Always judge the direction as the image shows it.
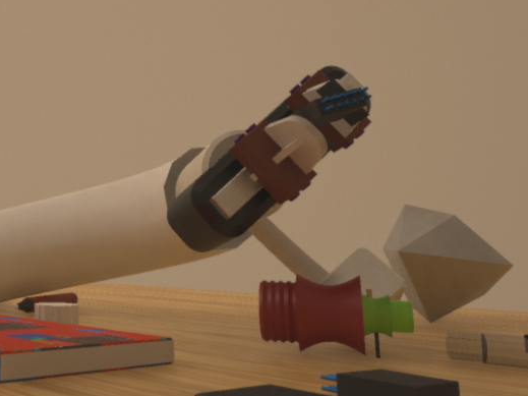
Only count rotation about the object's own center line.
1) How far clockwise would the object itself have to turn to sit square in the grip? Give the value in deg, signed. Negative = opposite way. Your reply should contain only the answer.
-25
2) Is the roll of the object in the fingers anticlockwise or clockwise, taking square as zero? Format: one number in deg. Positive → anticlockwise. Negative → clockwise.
-25
